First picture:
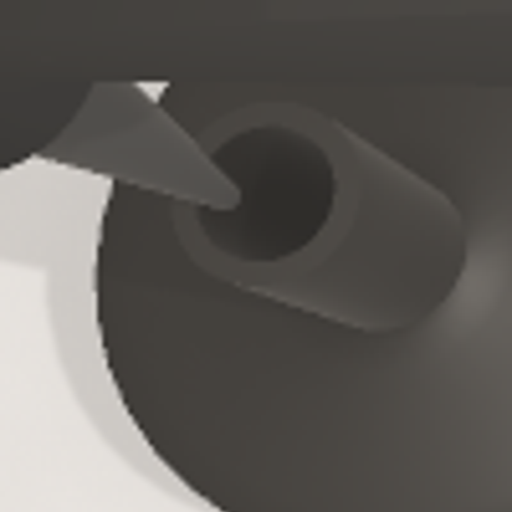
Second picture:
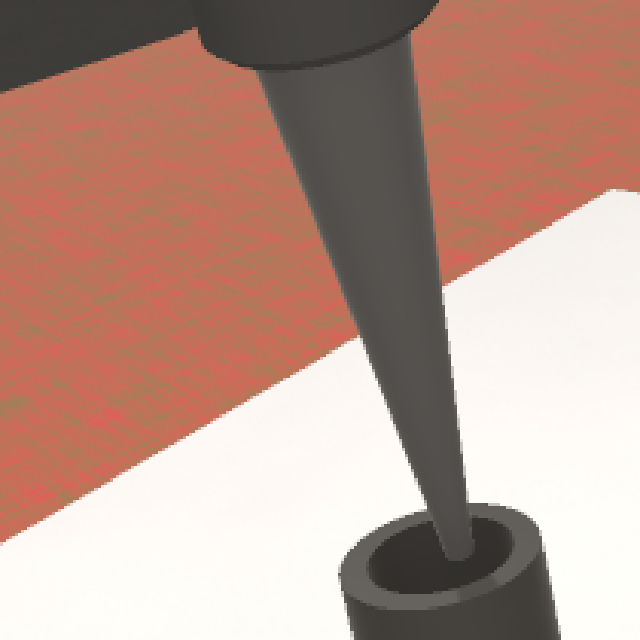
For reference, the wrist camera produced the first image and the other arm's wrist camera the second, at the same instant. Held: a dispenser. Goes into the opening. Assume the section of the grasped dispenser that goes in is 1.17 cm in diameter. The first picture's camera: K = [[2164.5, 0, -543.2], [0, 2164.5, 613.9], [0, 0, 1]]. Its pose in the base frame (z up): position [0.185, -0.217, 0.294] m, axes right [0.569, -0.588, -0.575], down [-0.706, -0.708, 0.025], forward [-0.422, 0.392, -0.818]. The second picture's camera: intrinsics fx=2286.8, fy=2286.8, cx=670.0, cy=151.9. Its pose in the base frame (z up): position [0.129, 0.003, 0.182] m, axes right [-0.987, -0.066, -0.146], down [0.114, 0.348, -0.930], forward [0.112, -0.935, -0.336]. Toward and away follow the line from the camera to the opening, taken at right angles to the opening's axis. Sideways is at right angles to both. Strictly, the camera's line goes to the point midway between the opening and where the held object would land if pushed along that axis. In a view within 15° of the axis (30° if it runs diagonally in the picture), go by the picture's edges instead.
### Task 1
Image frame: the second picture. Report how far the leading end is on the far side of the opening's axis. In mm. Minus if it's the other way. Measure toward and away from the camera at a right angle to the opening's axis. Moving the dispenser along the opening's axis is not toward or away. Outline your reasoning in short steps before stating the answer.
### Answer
The second picture: leading end at x=459, y=551, opening at x=440, y=554
The first picture: leading end at x=228, y=197, opening at x=263, y=194
Let g be the gap along the axis, d the offset away from the second picture's camera, and s the offset to the right in the second picture
s ≈ 1.6 mm
In the second picture it looks -0.1 mm out along the axis: 0.88 g + 0.48 d = -0.1
In the first picture it looks 2.6 mm out along the axis: 0.29 g - 0.96 d - 0.02 s = 2.6
Solving: g = 1.2 mm, d = -2.4 mm
So: -2.4
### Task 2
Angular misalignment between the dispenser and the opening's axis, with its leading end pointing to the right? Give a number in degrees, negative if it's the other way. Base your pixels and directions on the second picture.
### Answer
+2
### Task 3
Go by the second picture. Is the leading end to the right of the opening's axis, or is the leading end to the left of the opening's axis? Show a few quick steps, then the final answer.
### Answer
Leading end at x=459, y=551, opening at x=440, y=554
Gap along the axis ≈ 1.1 mm
Pushed straight in, it lands at x=462, y=564
Its miss has a component of 19.6 px to the right
Scale that way ≈ 12.6 px/mm
Offset = 19.6 / 12.6 = 1.6 mm
So: right
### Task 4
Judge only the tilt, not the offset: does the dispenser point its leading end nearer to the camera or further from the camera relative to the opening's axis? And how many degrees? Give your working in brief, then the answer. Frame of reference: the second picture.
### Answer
Leading end at x=459, y=551
30 mm back along its center line: x=377, y=225
If it were straight, that would be at x=389, y=203
The difference has a component of 16.4 px nearer to the camera
At about 4.58 px/mm, that's 16.4 / 4.58 = 3.6 mm
Its tail end leans asin(3.6 / 30) = 7° that way, so its leading end points further from the camera
So: further, 7°
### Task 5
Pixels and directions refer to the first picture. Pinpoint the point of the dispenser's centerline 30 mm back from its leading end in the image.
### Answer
x=89, y=115
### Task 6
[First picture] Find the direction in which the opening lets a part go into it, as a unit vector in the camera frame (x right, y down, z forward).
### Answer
[0.58, -0.03, 0.82]
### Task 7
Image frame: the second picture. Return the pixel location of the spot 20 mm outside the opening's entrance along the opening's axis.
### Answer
x=394, y=329
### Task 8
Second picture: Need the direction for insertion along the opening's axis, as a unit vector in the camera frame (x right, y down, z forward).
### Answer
[0.15, 0.93, 0.34]
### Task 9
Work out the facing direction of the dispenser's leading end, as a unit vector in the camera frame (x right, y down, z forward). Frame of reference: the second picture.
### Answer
[0.16, 0.88, 0.45]
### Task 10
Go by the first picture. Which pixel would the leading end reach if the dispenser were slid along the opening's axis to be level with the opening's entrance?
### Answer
x=231, y=199
